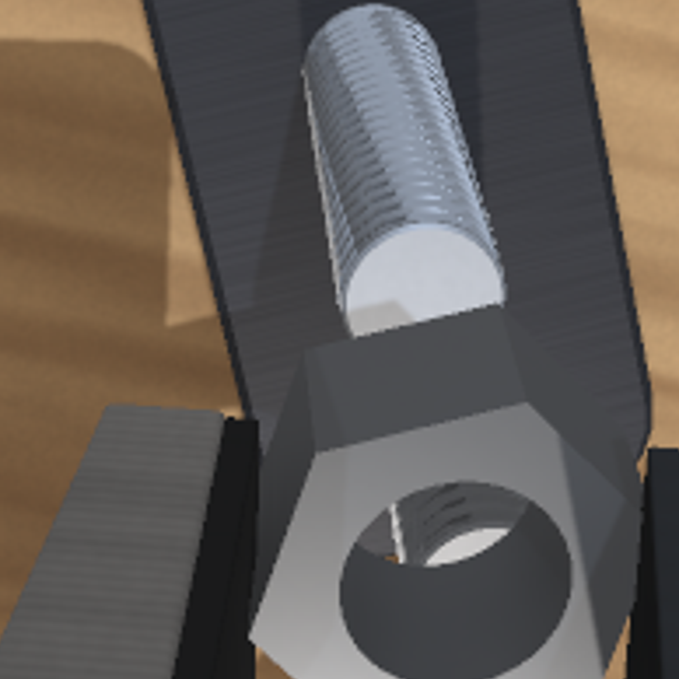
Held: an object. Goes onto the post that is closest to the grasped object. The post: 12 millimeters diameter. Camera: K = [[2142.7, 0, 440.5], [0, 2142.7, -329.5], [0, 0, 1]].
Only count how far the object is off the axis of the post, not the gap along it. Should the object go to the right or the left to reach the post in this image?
The right
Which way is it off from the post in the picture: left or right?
Left
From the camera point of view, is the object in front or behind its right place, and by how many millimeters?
In front, 5 mm
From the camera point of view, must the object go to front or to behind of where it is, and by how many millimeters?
To behind, 5 mm
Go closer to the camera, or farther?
Farther.
